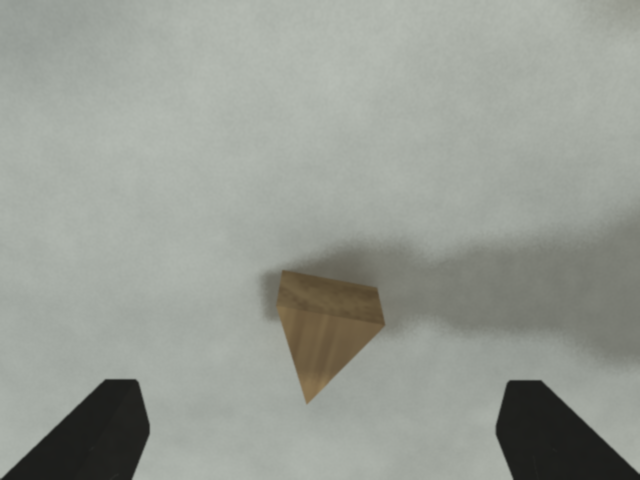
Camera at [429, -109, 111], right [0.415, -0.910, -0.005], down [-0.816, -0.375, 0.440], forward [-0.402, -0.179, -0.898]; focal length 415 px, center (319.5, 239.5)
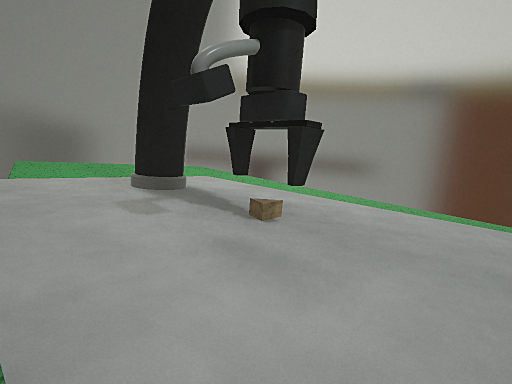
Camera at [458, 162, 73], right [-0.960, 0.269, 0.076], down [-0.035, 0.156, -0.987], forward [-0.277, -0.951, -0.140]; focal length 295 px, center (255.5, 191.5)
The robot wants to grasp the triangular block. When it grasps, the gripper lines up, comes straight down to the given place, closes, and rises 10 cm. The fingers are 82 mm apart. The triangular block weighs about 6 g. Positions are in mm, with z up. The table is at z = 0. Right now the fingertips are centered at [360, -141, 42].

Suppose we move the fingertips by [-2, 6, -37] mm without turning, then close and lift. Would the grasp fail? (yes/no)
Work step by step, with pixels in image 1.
Open fingertips: [170, 309] and [435, 309]
Their height above the table: 5 mm
Way in: clear.
The fingers overlap it by 14 mm from their tips.
Width at the pads: 30 mm
Once gripped, the pads press on it head-on.
Weight: about 6 g
Center of mass: [322, 326], 5 mm horizontally from the middle of where it's gripped
The pads can hold that.
Answer: no
